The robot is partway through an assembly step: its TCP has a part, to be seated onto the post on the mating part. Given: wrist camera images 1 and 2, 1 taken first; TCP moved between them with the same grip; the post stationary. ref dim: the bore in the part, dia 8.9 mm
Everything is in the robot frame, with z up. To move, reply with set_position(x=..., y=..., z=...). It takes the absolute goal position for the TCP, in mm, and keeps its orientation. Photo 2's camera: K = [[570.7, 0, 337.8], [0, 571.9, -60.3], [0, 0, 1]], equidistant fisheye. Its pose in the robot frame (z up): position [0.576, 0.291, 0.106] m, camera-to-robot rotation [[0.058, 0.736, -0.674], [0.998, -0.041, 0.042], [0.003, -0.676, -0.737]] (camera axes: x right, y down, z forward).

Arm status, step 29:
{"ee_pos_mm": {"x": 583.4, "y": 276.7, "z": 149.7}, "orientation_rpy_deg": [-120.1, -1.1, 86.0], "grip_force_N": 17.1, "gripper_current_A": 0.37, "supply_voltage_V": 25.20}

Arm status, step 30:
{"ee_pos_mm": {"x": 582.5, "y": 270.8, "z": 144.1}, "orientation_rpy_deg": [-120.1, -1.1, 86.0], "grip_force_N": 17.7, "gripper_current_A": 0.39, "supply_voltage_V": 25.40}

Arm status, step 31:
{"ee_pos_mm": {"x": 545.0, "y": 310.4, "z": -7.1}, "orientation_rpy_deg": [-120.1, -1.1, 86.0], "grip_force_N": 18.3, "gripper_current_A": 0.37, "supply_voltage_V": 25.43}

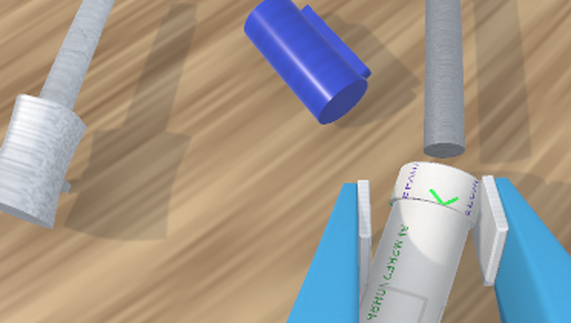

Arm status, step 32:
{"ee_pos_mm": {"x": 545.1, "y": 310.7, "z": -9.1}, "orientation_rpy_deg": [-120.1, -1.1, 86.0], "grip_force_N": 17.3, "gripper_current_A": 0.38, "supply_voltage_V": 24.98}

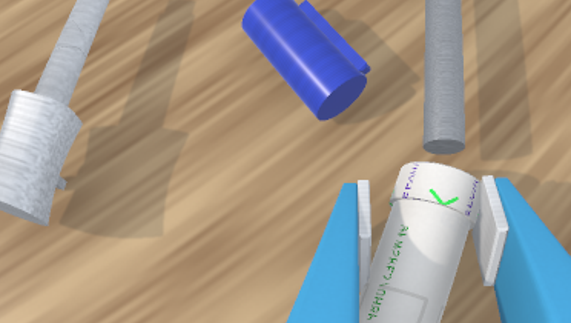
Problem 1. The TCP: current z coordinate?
-9.1
